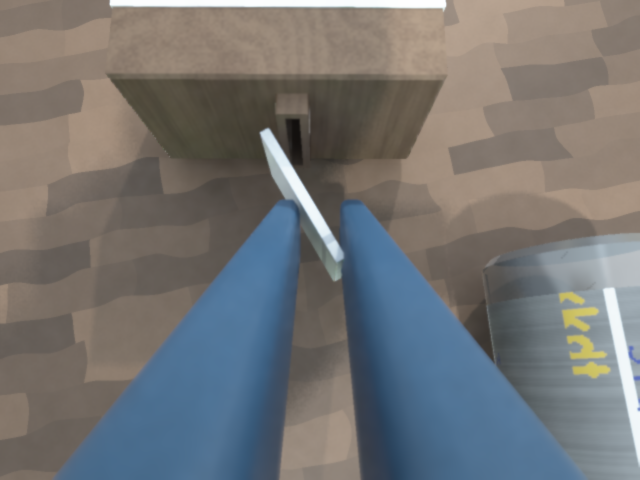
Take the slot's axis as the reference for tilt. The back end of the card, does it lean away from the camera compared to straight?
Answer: No
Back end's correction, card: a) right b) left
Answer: b
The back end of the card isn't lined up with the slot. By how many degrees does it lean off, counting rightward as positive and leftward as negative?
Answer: +30°
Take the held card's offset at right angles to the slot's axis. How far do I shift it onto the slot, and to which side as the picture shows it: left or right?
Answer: 5.7 mm to the right
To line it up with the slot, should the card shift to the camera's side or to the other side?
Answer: the camera's side
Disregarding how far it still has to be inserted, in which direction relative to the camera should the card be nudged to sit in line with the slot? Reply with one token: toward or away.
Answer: toward
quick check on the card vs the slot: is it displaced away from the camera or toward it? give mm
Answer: away from the camera, 3.9 mm
